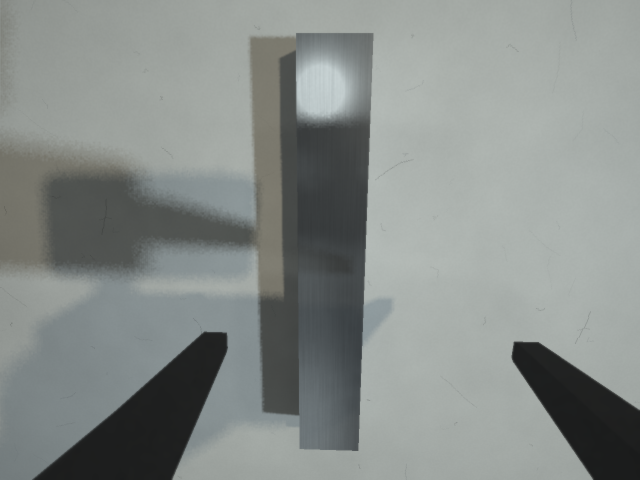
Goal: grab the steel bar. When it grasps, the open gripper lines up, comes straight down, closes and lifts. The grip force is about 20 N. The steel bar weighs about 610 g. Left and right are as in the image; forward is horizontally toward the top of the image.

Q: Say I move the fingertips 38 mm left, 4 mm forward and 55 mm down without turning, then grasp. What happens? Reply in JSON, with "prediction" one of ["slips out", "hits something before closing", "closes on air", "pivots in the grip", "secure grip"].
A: {"prediction": "hits something before closing"}
